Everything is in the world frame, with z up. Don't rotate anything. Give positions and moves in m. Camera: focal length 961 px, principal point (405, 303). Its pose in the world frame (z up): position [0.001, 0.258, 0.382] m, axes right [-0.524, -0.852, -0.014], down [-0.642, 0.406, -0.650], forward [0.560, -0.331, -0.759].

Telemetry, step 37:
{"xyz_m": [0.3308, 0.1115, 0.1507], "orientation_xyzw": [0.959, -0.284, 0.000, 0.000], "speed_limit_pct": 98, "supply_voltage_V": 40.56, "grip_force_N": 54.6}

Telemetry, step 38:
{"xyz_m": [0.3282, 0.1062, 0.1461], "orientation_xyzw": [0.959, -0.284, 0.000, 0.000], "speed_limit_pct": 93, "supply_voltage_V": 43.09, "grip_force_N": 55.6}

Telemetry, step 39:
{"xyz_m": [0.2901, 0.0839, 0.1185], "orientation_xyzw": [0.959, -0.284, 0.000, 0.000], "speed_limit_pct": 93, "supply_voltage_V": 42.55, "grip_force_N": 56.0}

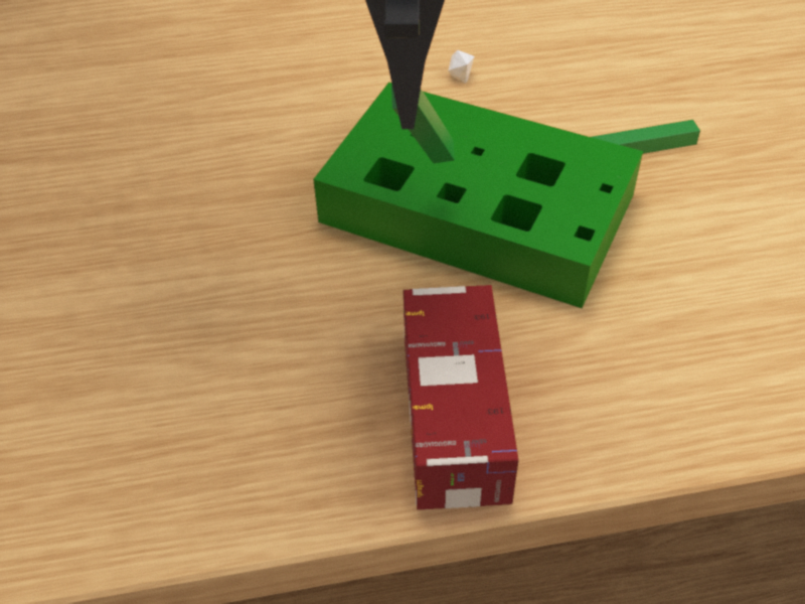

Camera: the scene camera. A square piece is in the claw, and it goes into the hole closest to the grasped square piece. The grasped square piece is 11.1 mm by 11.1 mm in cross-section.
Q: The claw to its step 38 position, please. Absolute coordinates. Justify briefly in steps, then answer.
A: Now at [0.2901, 0.0839, 0.1185]
Move by [0.0381, 0.0223, 0.0276]
x: 0.2901 + 0.0381 = 0.3282
y: 0.0839 + 0.0223 = 0.1062
z: 0.1185 + 0.0276 = 0.1461
So: [0.3282, 0.1062, 0.1461]
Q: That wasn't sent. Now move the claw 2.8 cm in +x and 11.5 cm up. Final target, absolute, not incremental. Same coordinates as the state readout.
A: [0.3181, 0.0839, 0.2335]
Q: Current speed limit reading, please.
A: 93%
